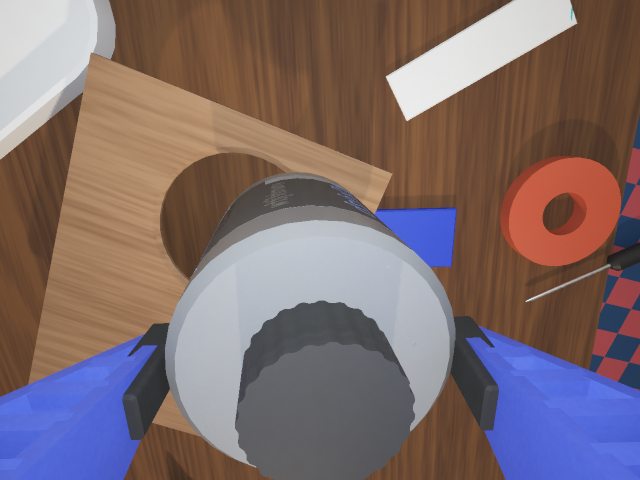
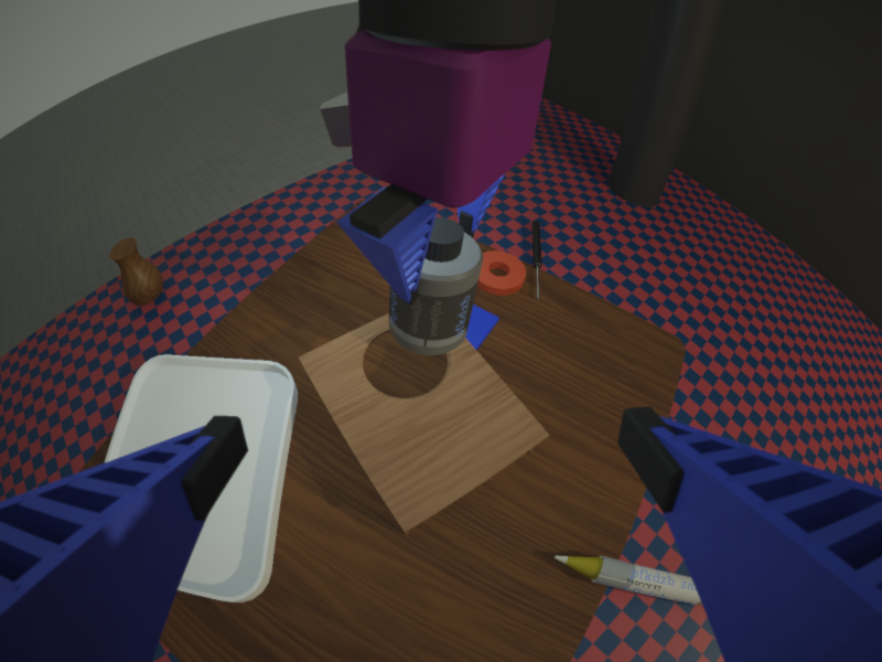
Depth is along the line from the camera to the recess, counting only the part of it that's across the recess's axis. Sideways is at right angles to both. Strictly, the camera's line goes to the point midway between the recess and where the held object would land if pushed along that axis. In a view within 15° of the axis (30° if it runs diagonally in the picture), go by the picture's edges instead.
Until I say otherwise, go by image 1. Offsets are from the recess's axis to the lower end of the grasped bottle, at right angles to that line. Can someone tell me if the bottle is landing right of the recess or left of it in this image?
It's landing right of it.
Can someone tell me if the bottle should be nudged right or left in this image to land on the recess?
It should be nudged left.
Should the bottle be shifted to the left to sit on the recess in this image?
Yes
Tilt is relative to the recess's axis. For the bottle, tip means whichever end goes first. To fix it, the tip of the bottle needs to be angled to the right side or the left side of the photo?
It needs to be angled to the right side.
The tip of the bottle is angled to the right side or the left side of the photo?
It is angled to the left side.
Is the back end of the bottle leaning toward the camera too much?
Yes
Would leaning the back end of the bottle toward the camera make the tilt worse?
Yes
